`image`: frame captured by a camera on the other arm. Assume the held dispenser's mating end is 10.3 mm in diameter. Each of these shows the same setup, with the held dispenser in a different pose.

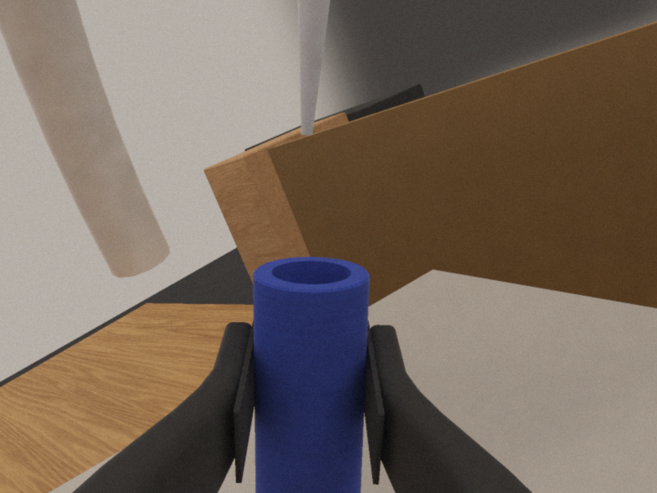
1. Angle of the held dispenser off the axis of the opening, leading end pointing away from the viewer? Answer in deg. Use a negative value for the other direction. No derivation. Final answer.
2

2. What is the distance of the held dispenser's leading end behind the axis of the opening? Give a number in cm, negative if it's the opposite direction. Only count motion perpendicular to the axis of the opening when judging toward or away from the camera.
0.10

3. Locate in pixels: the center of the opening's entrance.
(311, 271)

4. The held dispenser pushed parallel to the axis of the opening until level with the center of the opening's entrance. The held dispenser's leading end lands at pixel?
(305, 270)

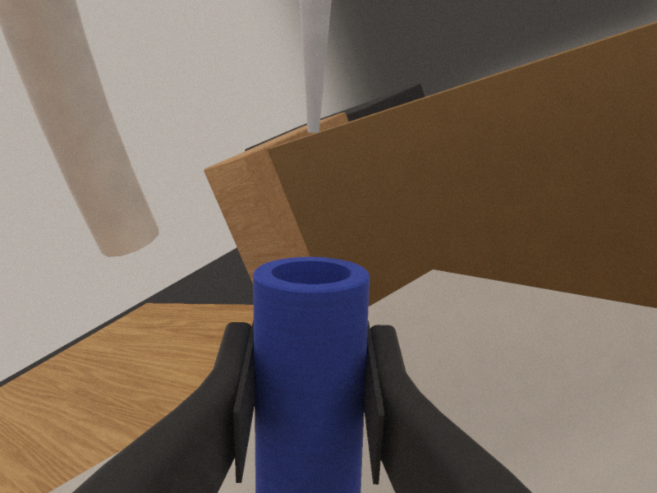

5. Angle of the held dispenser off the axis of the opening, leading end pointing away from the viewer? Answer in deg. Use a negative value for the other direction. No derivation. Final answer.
0

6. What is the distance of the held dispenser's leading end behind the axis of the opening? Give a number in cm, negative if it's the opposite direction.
0.00

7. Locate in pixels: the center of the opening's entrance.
(311, 271)

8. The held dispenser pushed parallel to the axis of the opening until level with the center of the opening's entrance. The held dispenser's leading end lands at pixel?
(311, 271)

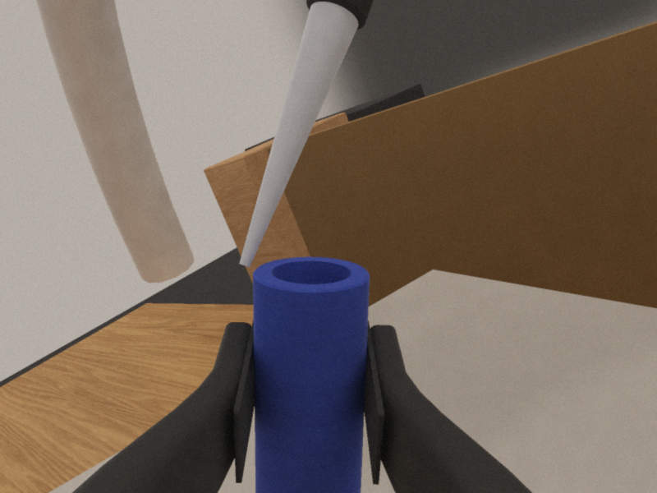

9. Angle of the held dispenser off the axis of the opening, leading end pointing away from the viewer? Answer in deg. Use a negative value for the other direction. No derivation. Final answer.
-18

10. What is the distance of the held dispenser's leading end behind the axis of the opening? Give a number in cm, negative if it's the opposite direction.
0.24

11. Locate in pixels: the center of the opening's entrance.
(311, 271)

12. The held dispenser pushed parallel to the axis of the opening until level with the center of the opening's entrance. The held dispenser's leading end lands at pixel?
(244, 268)

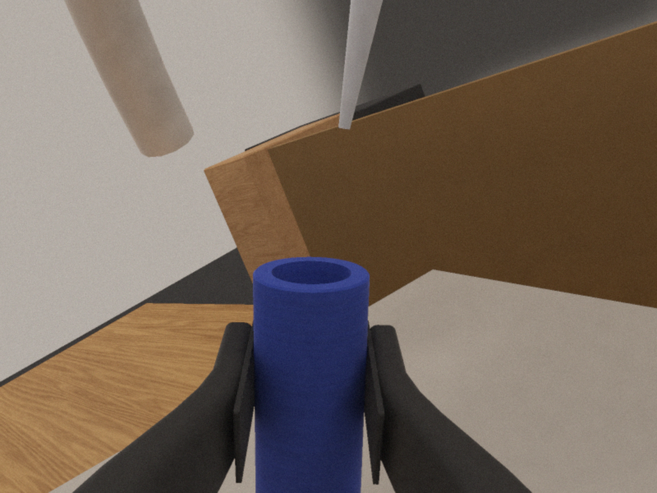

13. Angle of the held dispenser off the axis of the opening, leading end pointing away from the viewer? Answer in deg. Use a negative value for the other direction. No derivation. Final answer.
-4

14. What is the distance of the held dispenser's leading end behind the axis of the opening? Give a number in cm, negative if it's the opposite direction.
0.11

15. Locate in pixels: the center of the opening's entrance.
(311, 271)

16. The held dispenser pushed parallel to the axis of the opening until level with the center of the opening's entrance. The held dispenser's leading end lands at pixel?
(340, 270)

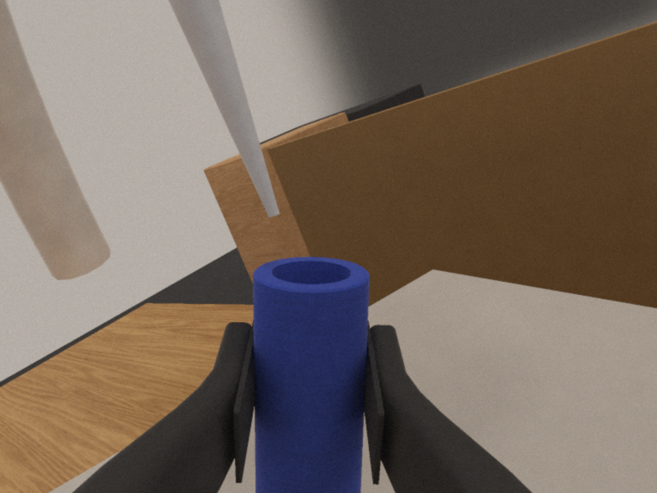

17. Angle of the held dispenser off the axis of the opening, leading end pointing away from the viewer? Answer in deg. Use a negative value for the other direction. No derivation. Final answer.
-2

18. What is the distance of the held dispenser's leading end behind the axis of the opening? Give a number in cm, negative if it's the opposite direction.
-0.13

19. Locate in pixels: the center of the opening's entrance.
(311, 271)

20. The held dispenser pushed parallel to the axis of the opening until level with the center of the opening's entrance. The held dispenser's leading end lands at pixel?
(274, 273)

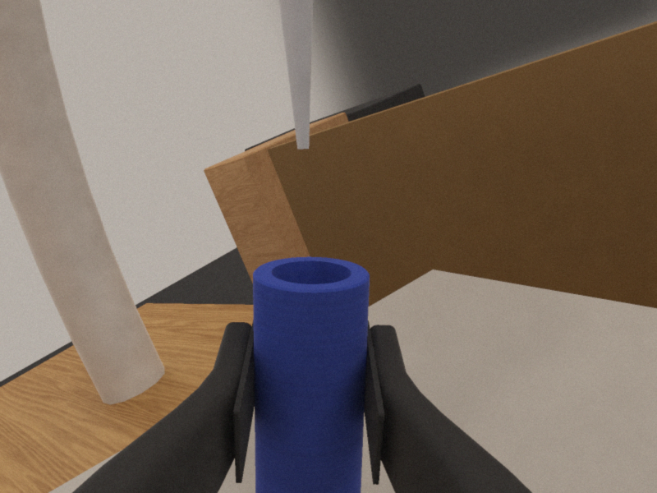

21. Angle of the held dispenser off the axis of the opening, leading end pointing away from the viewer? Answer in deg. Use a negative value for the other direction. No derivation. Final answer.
-3

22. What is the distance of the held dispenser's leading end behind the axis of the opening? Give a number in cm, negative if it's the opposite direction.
-0.03

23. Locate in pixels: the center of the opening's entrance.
(311, 271)

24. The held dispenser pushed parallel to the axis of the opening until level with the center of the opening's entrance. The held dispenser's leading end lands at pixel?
(302, 272)

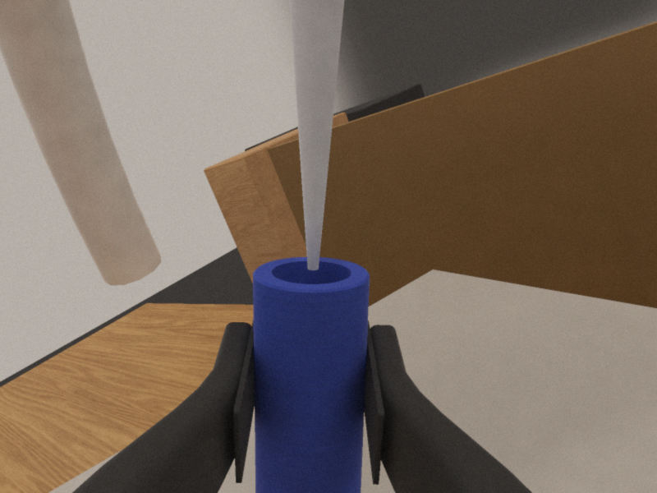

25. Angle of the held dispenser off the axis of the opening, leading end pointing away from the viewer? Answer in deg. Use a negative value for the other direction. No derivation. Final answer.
0

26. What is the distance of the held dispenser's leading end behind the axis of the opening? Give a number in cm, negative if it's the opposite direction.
0.16

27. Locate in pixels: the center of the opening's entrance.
(311, 271)

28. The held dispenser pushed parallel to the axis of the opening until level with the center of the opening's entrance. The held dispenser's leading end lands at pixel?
(313, 269)

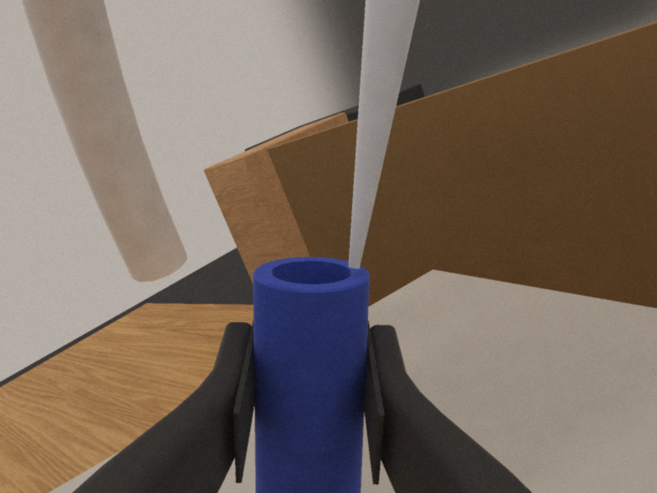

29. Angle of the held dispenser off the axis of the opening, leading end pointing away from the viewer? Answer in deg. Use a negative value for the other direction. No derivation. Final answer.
-8

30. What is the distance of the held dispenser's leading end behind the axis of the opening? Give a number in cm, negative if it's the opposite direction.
-0.31

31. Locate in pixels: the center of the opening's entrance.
(311, 271)

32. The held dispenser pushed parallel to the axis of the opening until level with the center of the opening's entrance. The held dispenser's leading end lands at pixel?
(353, 277)
